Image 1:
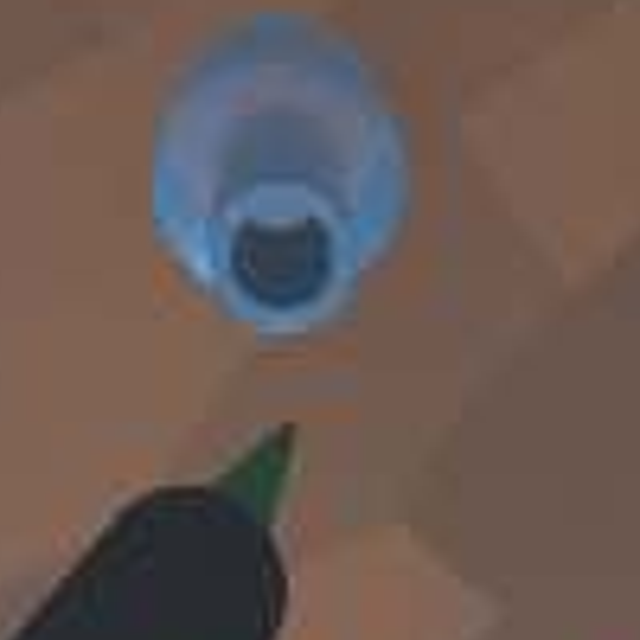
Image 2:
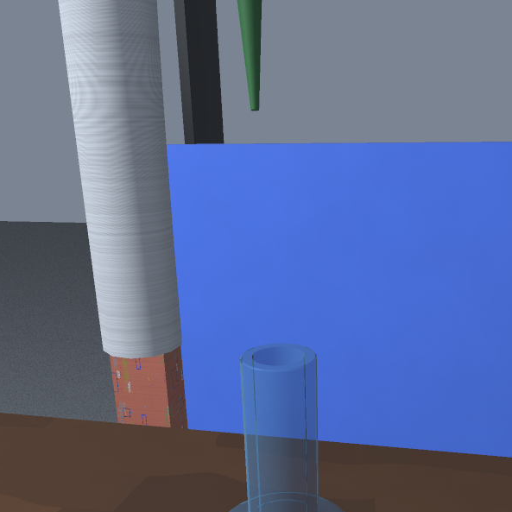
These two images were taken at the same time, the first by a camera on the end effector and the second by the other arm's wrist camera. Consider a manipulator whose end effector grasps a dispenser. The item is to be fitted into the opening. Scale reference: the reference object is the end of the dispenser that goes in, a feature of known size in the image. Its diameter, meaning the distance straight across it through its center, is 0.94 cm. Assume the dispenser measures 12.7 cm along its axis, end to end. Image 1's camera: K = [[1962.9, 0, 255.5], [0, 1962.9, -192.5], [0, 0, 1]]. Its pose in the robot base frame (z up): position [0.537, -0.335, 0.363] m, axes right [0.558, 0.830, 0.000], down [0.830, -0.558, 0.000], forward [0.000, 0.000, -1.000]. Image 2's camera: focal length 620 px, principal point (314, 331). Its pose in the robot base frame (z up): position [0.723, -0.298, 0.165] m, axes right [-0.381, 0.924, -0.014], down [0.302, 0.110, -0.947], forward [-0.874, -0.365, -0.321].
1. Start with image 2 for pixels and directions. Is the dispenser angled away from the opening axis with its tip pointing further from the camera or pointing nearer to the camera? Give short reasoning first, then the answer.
Tip at (255, 110)
20 mm back along its center line: (250, 15)
If it were straight, that would be at (250, 11)
The difference has a component of 2.8 px further from the camera
At about 0.76 px/mm, that's 2.8 / 0.76 = 3.7 mm
Its tail end leans asin(3.7 / 20) = 11° that way, so its tip points nearer to the camera
Answer: Nearer
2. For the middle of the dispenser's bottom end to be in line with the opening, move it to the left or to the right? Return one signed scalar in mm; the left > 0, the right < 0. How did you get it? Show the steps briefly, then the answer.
Tip at (255, 110), opening at (278, 355)
Gap along the axis ≈ 59.9 mm
Pushed straight in, it lands at (265, 358)
Its miss has a component of 13.1 px to the left
Scale that way ≈ 3.9 px/mm
Offset = 13.1 / 3.9 = 3.4 mm
Answer: -3.4
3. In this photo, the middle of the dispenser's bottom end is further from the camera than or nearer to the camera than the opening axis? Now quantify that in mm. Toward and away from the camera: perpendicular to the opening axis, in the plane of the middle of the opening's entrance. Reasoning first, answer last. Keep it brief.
Image 2: tip at (255, 110), opening at (278, 355)
Image 1: tip at (288, 432), opening at (282, 257)
Let g be the gap along the axis, d the offset away from image 2's camera, and s the offset to the right in image 2
s ≈ -3.3 mm
In image 2 it looks 55.3 mm out along the axis: 0.93 g + 0.36 d = 55.3
In image 1 it looks -0.4 mm across the axis (right is positive): -0.84 d + 0.54 s = -0.4
Solving: g = 60.1 mm, d = -1.6 mm
Answer: Nearer, 1.6 mm
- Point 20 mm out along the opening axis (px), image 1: (284, 295)
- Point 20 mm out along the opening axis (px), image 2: (275, 280)
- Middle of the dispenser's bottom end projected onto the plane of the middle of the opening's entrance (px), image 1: (280, 286)
